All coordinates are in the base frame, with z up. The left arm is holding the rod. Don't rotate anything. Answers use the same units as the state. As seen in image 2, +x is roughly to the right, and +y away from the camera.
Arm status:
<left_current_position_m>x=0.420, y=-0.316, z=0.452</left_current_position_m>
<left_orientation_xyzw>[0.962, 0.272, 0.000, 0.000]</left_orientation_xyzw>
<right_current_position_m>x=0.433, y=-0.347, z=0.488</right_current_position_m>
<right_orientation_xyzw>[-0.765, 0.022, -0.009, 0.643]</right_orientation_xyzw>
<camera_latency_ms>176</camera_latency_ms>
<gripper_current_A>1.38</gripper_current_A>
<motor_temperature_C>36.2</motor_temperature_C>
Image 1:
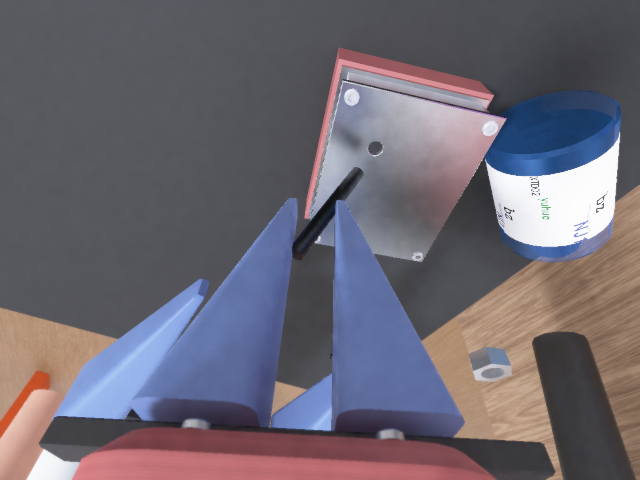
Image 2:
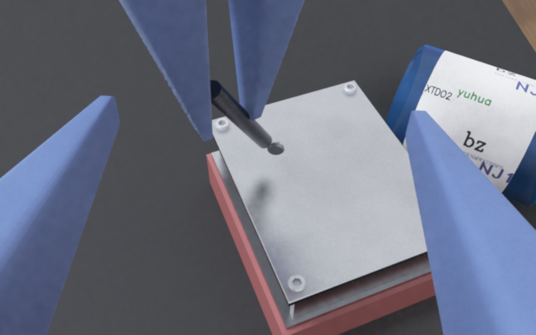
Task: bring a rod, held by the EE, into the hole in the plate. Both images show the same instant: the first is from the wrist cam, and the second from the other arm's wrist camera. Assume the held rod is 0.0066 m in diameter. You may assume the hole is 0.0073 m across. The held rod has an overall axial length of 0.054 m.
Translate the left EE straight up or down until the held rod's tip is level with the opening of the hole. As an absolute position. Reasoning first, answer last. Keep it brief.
Now at x=0.420, y=-0.316, z=0.452
Move by x=0.000, y=0.000, z=-0.015
x: 0.420 + 0.000 = 0.420
y: -0.316 + 0.000 = -0.316
z: 0.452 - 0.015 = 0.437
Answer: x=0.420, y=-0.316, z=0.437
